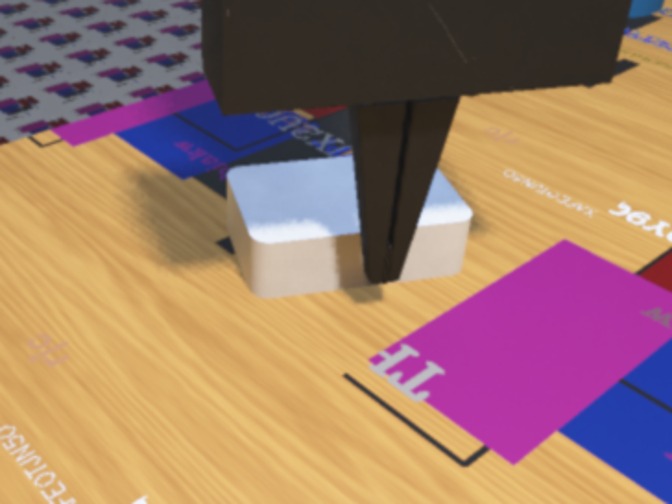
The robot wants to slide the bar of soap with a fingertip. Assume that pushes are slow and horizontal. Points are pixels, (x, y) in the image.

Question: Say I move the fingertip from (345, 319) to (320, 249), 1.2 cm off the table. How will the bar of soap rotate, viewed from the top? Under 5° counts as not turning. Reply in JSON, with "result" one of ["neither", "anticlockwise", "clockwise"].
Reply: {"result": "clockwise"}
